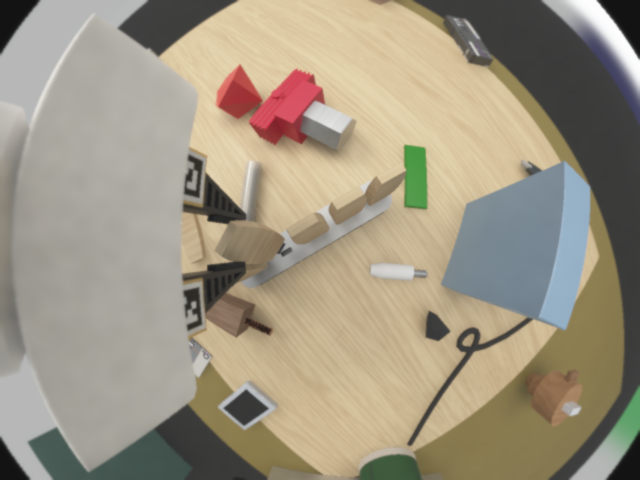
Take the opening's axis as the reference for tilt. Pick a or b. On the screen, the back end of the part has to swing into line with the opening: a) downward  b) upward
a

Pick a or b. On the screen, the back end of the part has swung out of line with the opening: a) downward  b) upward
b

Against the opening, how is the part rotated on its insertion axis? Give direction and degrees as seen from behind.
Anticlockwise 27°

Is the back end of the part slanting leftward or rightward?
It slants leftward.

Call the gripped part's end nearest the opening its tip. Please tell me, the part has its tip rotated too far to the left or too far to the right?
Too far to the right.

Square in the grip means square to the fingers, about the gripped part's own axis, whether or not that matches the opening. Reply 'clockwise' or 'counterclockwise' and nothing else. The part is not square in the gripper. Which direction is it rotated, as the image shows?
clockwise

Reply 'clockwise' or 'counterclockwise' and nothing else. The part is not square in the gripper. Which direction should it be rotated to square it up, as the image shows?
counterclockwise

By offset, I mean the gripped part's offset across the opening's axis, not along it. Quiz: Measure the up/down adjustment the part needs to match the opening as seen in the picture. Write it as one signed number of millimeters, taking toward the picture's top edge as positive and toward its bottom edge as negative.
-2.3 mm

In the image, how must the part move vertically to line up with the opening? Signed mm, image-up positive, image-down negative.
-2.3 mm

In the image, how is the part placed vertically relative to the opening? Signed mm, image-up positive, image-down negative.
+2.3 mm
